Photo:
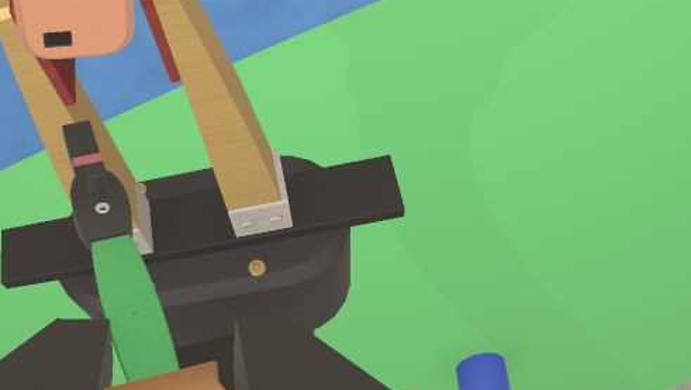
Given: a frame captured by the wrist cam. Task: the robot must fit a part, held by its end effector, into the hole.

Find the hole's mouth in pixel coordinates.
(57, 39)
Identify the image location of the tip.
(76, 128)
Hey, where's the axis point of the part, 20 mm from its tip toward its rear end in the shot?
(105, 224)
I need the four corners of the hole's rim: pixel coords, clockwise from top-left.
(43, 33), (70, 31), (71, 45), (45, 47)
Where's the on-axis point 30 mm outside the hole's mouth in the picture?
(52, 164)
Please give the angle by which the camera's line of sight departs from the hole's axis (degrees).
35
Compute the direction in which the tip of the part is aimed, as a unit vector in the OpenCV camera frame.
[-0.29, -0.69, 0.67]
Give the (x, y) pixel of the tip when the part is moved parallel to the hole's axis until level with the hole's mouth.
(77, 47)
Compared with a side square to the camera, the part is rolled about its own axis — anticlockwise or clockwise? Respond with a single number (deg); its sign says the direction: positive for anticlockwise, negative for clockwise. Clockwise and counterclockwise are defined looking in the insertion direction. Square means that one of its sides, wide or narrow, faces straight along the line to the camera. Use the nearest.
-7
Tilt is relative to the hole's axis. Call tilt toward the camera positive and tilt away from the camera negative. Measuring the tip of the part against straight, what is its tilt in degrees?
-3°
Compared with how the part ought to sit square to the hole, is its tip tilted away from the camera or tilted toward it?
Away from the camera
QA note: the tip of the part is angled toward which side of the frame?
Left
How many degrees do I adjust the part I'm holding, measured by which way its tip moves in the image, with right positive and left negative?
11°
